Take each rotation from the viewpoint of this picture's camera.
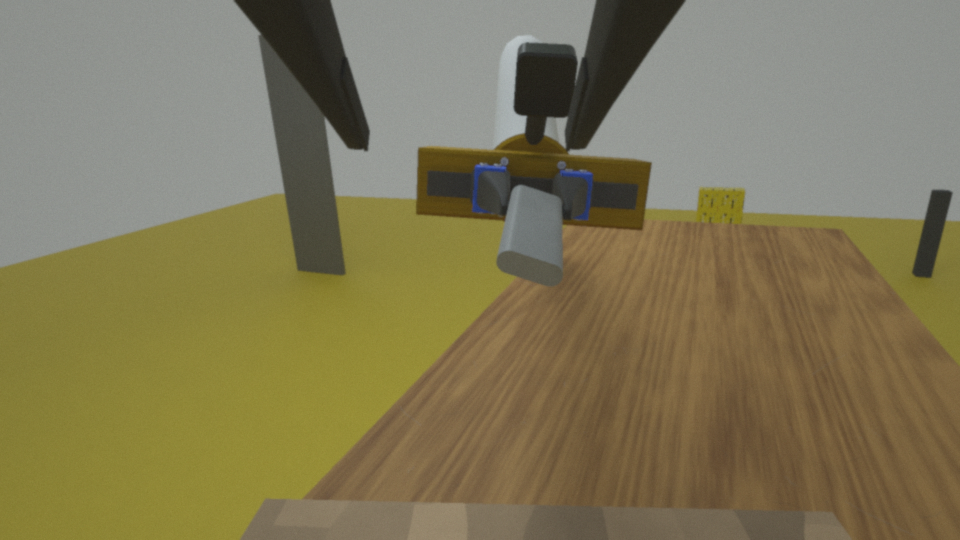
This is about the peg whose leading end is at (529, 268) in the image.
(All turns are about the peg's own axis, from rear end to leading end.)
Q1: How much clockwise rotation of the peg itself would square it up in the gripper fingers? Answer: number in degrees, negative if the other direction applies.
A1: -14
